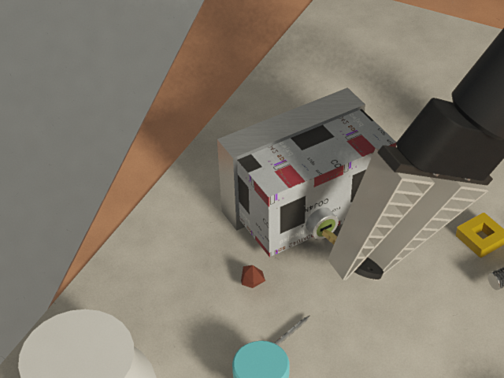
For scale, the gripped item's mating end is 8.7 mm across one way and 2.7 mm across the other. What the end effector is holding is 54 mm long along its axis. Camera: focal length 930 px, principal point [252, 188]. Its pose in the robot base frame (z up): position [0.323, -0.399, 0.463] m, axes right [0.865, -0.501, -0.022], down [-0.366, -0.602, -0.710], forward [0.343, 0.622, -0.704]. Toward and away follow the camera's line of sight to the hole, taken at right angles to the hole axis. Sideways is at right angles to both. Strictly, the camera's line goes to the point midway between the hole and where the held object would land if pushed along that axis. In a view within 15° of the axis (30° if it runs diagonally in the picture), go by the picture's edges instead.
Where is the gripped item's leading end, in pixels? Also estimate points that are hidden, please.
[324, 231]
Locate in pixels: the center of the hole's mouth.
[325, 227]
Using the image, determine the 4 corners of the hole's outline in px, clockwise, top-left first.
[320, 228], [331, 223], [331, 226], [319, 232]
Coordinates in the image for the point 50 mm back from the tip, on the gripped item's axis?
[369, 272]
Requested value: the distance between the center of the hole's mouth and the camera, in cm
59.9 cm
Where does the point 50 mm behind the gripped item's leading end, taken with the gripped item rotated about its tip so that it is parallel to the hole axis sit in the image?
[369, 283]
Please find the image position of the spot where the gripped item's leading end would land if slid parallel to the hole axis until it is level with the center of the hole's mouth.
[322, 229]
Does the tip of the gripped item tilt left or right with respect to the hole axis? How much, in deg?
Left, 5°
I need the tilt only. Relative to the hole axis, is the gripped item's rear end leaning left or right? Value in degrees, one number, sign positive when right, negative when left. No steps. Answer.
5
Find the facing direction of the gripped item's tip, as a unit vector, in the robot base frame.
[0.00, 0.98, -0.18]
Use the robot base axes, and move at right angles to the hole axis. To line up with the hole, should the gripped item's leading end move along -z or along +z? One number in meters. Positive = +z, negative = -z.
-0.0002
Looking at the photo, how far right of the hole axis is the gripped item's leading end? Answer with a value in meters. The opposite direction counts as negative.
-0.0022
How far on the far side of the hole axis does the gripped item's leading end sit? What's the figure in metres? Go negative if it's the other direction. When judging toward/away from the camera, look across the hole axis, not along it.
-0.0014
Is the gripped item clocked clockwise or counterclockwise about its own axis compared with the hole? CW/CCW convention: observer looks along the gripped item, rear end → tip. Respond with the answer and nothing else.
Clockwise
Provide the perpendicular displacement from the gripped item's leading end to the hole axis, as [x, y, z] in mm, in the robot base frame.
[2.6, 0.0, -0.2]
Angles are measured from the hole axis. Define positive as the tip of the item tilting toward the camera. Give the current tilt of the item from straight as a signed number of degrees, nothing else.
-9
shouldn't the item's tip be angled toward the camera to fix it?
yes
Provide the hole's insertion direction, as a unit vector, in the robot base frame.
[0.00, 1.00, 0.00]
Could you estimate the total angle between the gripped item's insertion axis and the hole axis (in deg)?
11°
